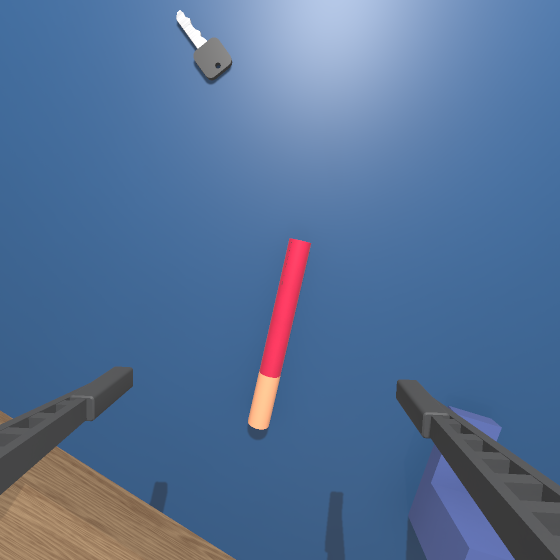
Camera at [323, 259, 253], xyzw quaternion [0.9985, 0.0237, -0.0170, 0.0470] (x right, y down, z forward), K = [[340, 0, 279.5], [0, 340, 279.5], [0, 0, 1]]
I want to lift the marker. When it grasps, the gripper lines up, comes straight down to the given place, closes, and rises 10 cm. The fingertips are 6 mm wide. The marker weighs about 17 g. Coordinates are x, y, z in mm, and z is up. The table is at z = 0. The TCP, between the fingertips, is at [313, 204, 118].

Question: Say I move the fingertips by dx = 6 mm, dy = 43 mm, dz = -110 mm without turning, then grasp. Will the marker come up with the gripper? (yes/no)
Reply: yes

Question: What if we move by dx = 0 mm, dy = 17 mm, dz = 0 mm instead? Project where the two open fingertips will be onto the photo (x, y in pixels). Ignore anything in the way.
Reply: [133, 337] and [399, 349]

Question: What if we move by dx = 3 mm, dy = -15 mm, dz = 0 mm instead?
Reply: [140, 412] and [400, 425]
